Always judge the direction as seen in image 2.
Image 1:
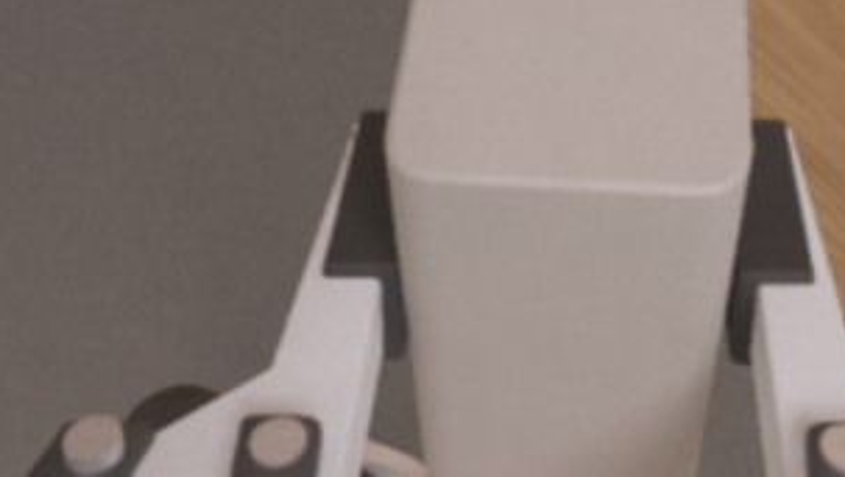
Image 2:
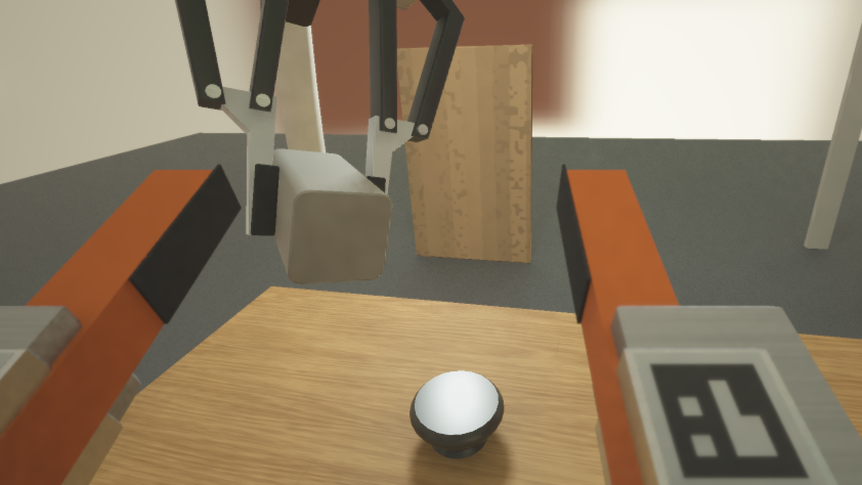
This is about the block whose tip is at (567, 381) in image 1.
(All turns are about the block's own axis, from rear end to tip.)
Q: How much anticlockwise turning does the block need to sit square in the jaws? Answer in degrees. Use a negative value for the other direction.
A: -2

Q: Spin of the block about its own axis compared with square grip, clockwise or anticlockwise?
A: anticlockwise
